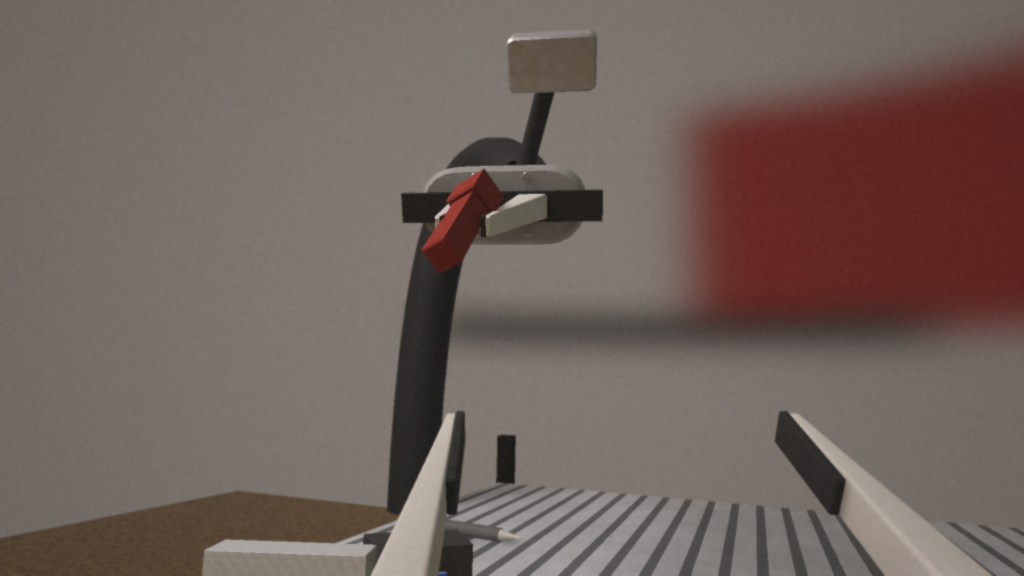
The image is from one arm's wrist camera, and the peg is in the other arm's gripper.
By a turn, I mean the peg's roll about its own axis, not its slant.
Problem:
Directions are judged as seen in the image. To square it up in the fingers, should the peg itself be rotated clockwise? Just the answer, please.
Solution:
Yes
